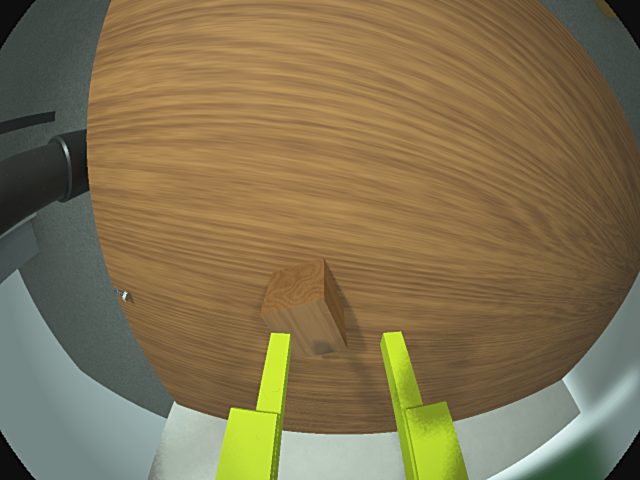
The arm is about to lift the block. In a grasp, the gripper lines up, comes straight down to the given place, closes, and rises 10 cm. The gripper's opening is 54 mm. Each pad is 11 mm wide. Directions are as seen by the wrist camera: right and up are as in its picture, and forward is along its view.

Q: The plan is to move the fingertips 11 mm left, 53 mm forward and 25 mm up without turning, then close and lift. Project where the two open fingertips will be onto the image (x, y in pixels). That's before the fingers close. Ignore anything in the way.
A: (284, 281) and (352, 282)

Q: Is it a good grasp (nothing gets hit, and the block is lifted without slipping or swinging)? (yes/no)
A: no
